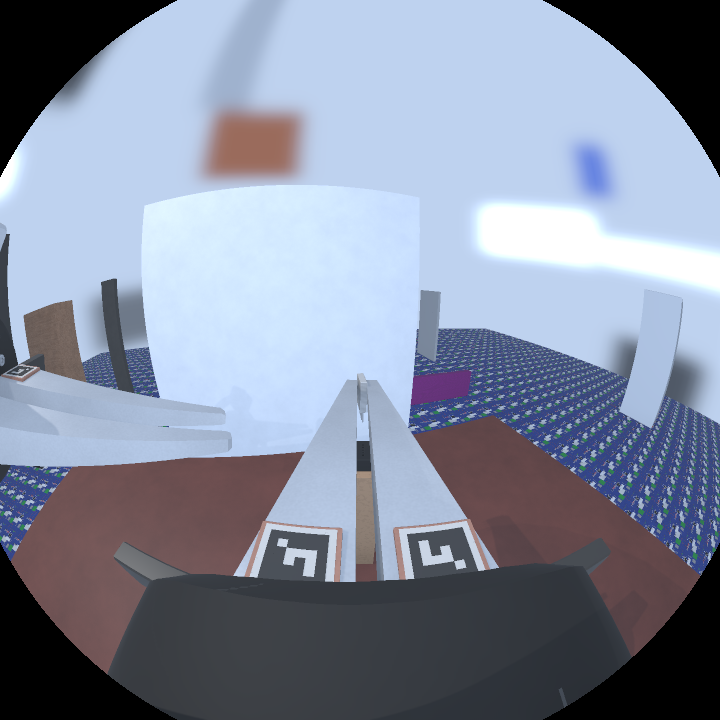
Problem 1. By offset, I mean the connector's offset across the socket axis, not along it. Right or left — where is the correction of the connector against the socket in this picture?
Right

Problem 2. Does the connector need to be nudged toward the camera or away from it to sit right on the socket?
Toward it

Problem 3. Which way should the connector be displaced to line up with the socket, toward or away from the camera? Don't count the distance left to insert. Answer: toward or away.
toward
